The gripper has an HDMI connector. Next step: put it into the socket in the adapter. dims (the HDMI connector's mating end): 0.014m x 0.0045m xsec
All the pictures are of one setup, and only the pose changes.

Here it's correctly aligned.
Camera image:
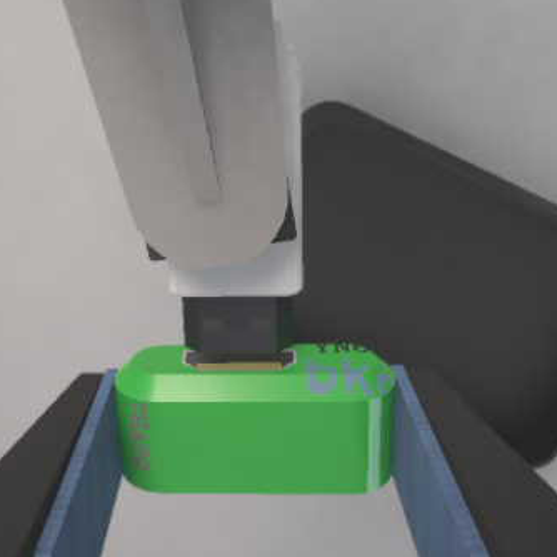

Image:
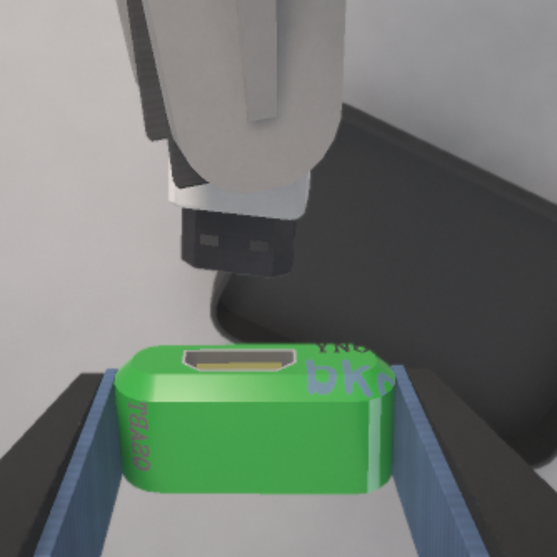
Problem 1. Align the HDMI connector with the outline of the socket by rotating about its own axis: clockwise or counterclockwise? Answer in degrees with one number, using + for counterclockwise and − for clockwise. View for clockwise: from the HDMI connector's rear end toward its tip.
+8
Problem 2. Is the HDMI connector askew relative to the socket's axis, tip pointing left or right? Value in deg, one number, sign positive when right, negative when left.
-4

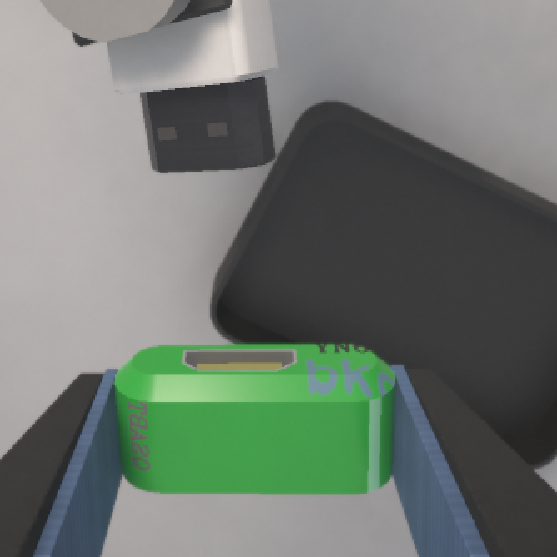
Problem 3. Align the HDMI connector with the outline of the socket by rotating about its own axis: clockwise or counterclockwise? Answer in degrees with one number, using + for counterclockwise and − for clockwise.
+26
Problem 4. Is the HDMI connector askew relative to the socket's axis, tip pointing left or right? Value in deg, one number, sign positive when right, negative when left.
+6
